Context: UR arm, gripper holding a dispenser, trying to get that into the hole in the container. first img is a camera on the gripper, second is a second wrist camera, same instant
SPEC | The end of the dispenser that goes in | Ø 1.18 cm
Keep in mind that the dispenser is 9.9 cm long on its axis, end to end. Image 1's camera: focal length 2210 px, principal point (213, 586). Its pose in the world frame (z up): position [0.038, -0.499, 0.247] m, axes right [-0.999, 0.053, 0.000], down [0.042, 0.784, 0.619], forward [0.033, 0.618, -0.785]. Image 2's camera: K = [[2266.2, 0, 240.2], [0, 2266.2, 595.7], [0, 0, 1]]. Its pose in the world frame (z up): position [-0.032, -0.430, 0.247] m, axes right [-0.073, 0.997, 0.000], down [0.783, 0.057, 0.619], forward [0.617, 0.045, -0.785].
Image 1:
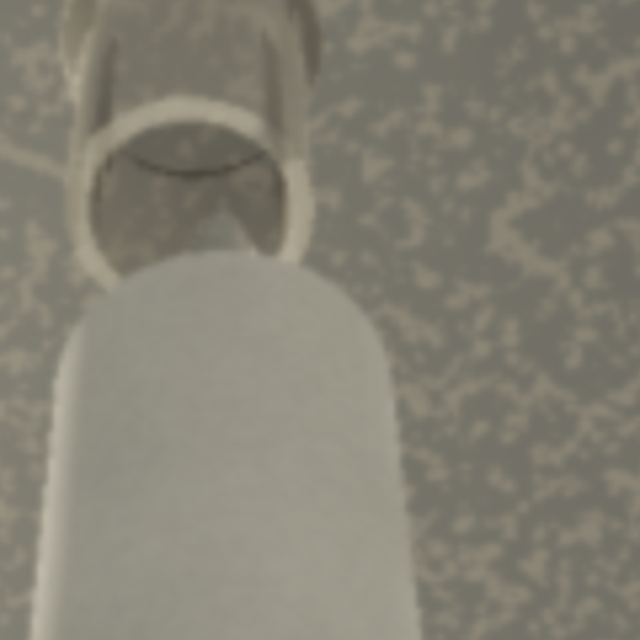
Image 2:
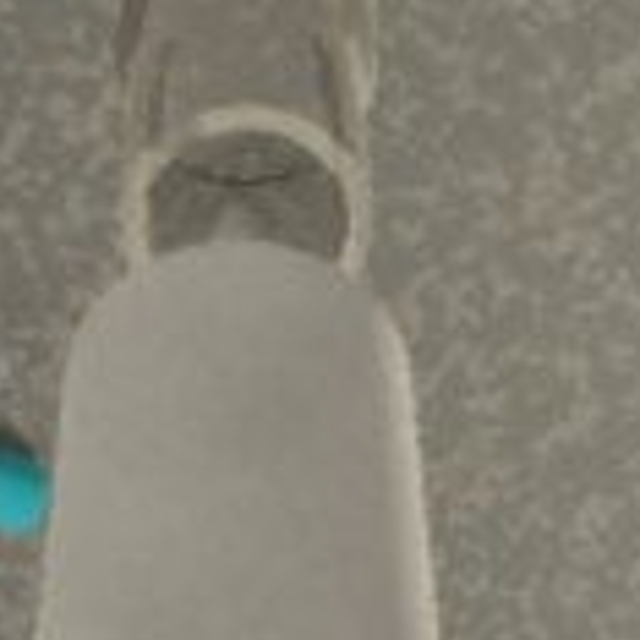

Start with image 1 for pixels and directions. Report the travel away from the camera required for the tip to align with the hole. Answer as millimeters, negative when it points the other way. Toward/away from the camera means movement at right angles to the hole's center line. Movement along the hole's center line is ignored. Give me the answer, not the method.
+1
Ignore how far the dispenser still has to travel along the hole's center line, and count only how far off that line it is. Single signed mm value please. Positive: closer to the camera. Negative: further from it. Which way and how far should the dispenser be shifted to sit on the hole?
-1
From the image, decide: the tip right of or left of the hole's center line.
Right
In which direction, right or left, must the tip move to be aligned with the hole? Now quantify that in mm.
Left, 2 mm
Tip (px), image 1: (223, 227)
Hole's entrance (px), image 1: (189, 212)
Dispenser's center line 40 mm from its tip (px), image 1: (225, 591)
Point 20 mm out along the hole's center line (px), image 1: (187, 368)
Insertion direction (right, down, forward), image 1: [0.00, -0.62, 0.79]
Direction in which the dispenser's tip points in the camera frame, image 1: [0.00, -0.62, 0.79]
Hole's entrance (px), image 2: (245, 223)
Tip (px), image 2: (237, 218)
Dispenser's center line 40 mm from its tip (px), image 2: (237, 590)
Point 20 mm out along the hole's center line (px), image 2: (246, 383)
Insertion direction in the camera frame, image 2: [0.00, -0.62, 0.79]
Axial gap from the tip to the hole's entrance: 4 mm
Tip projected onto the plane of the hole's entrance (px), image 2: (237, 192)
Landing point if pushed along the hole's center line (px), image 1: (222, 202)
